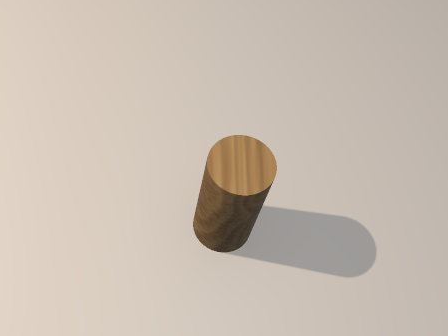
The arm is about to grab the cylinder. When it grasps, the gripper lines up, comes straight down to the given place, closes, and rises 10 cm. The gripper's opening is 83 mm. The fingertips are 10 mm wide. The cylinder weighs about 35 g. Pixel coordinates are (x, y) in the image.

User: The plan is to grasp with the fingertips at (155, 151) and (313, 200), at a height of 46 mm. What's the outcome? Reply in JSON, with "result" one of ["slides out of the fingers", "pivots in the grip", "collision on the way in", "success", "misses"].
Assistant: {"result": "success"}
